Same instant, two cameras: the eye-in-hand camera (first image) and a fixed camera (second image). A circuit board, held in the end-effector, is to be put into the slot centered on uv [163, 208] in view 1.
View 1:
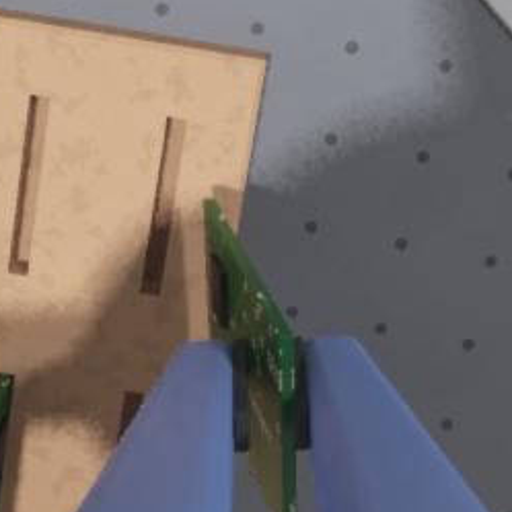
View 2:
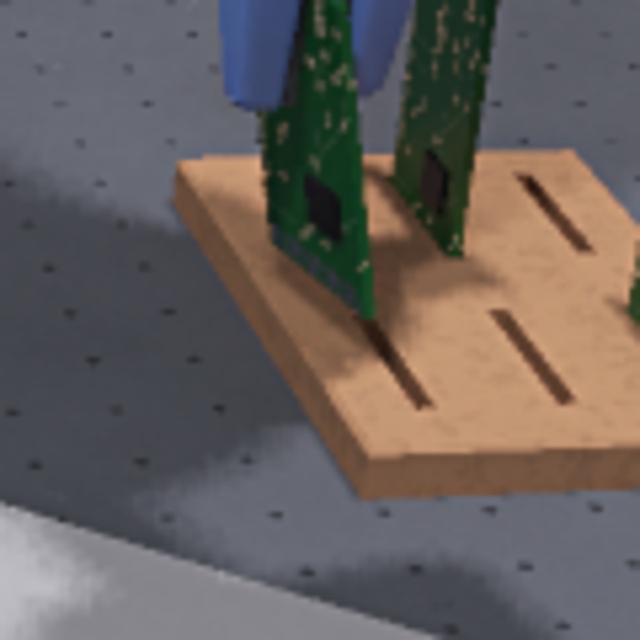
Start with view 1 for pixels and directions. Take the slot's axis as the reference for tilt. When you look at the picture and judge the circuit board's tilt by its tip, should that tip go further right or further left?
The tip should go further right.

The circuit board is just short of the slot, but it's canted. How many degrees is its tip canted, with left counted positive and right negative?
+12°

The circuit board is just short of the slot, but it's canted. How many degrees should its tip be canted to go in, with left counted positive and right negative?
-12°

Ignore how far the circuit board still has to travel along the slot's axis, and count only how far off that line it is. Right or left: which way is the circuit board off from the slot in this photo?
It's off to the right.

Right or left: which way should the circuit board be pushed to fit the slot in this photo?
It should be pushed to the left.

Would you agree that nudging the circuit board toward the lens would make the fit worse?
No

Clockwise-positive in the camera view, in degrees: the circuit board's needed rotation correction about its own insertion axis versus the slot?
11°

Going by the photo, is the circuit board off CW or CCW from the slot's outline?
It's off 11° CCW.

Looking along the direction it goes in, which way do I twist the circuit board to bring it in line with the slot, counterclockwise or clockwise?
Twist it 11° clockwise.
